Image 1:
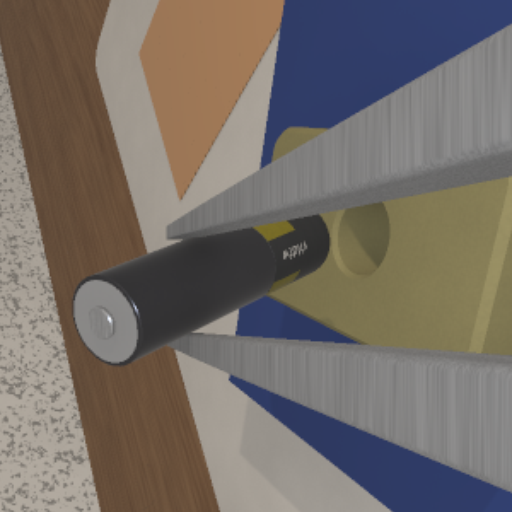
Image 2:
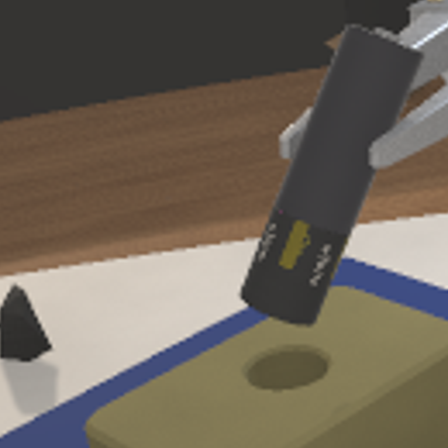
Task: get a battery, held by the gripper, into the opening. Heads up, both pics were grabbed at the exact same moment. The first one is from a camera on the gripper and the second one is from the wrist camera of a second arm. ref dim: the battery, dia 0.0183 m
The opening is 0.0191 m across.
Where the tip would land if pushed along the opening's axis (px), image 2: (285, 371)
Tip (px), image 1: (294, 238)
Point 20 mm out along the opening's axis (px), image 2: (276, 289)
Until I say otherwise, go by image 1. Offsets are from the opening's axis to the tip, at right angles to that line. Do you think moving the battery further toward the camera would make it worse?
No
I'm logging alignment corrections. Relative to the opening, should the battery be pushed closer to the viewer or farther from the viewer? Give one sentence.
It should be pushed closer to the viewer.
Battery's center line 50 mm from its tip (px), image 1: (156, 298)
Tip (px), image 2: (276, 310)
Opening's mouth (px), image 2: (286, 366)
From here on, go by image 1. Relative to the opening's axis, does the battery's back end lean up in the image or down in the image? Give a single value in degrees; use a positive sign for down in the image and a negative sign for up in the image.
15
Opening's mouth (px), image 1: (359, 235)
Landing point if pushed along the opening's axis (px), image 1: (353, 239)
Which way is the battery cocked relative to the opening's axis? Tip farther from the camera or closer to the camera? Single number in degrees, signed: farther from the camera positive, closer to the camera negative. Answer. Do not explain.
27
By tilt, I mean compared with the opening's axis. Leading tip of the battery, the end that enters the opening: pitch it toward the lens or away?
Toward the lens
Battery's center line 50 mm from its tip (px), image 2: (360, 101)
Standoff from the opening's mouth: 15.8 mm
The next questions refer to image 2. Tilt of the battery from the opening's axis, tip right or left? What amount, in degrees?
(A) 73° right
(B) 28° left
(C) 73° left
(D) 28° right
B
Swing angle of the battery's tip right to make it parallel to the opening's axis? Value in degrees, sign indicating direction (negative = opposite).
28
